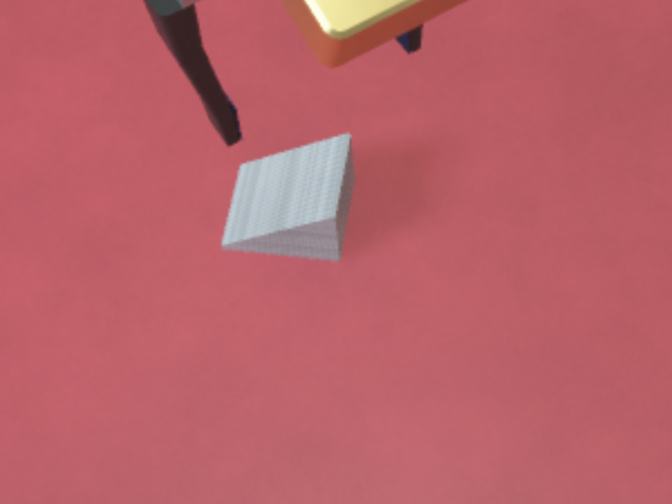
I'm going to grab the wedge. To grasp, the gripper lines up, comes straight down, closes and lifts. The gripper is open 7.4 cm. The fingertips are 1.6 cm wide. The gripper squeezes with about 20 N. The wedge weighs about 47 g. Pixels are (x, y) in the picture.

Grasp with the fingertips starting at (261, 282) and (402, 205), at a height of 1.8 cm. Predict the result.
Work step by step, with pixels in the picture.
Way in: clear.
The fingers overlap it by 1.9 cm from their tips.
They meet a corner or a slope.
That's too steep for friction to hold.
Answer: It slips out as the fingers close.
